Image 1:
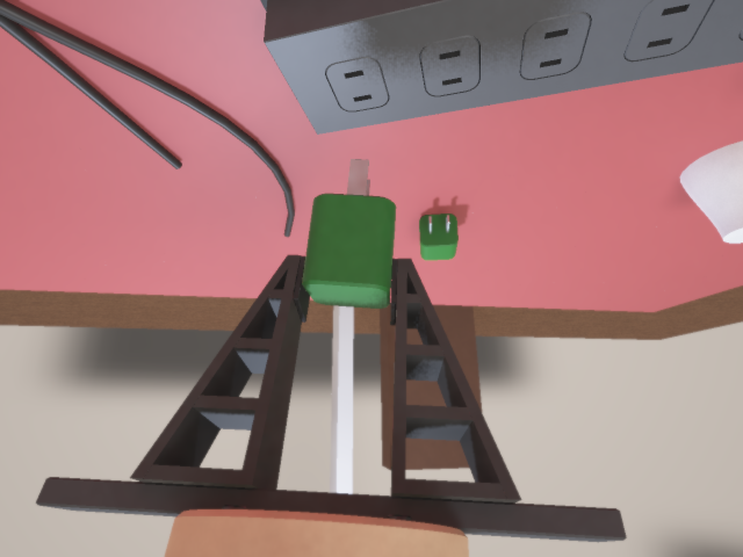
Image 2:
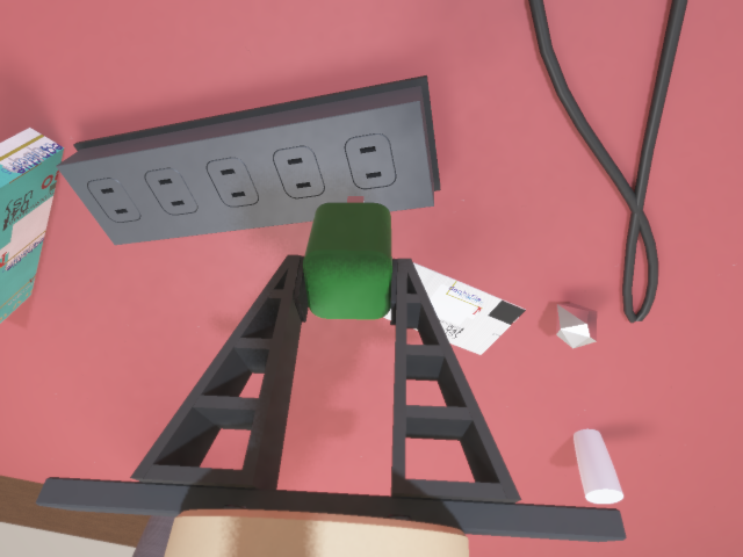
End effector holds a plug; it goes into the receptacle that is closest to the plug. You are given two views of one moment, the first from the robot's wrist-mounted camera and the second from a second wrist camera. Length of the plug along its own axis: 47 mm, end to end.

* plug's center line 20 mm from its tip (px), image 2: [353, 240]
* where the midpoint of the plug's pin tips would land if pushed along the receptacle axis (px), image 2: [368, 167]
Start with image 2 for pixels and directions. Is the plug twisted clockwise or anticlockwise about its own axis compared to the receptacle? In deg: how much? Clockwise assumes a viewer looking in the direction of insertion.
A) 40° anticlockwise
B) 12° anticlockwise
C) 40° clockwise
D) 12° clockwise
D
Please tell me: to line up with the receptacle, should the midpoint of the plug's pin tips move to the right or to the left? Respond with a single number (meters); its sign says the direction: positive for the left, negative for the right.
-0.0005
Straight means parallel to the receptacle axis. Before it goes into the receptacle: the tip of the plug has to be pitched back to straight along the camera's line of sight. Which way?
Toward the lens
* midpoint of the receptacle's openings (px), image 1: [358, 86]
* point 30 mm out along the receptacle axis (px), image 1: [358, 152]
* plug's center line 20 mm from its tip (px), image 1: [355, 221]
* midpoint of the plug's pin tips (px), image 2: [356, 211]
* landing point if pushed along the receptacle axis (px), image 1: [361, 82]
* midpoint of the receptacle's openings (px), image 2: [370, 162]
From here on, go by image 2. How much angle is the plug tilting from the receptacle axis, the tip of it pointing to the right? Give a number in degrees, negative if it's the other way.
-5
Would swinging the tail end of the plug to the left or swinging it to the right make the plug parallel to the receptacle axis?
left
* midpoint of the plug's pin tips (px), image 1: [361, 169]
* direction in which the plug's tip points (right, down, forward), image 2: [0.02, -0.64, 0.77]
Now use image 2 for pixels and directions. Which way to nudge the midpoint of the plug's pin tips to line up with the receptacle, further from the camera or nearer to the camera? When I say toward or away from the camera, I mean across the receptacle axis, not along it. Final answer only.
nearer
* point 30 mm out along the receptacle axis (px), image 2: [362, 195]
